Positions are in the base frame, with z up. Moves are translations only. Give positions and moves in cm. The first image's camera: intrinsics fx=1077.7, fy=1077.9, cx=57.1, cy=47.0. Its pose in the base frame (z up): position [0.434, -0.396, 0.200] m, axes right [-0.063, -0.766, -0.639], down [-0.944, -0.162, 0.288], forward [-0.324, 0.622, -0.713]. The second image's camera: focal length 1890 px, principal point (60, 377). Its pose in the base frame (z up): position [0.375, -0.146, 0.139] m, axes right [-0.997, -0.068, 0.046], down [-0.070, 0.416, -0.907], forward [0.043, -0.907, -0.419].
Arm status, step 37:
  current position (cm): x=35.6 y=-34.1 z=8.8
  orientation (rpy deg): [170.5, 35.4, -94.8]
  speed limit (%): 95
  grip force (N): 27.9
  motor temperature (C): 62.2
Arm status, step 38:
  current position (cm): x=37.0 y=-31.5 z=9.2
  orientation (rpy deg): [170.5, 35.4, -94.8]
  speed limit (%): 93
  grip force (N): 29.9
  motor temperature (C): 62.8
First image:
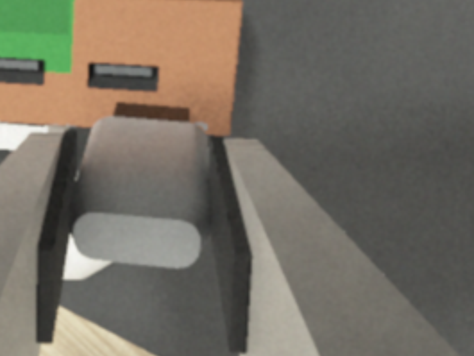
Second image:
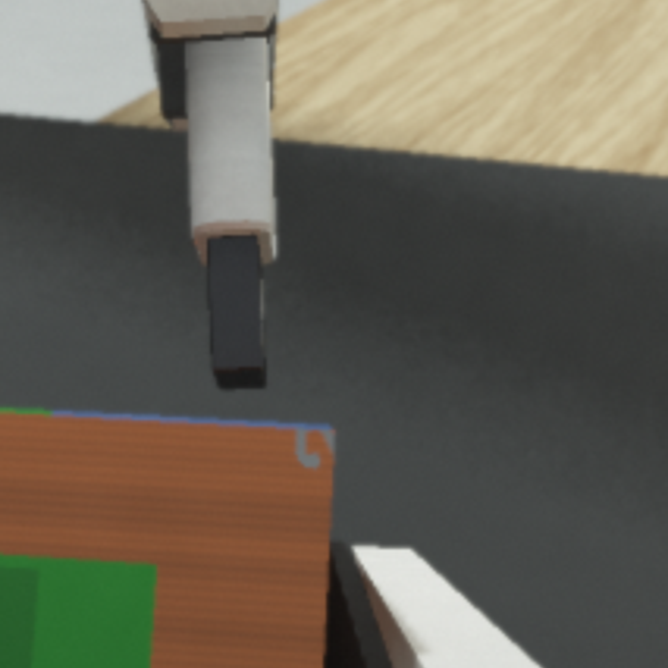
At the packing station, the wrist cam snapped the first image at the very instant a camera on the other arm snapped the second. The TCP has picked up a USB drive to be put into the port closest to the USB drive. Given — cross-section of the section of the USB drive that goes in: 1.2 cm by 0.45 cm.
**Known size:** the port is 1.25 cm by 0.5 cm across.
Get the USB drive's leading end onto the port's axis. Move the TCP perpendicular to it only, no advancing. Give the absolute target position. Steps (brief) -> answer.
Now at x=37.0 y=-31.5 z=9.2
Move by x=0.2 y=0.4 z=0.3
x: 37.0 + 0.2 = 37.2
y: -31.5 + 0.4 = -31.1
z: 9.2 + 0.3 = 9.5
So: x=37.2 y=-31.1 z=9.5
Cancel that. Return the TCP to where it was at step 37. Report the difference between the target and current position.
x=-1.4 y=-2.6 z=-0.4
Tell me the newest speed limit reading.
93%
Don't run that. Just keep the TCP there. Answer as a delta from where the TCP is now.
x=0.0 y=0.0 z=0.0
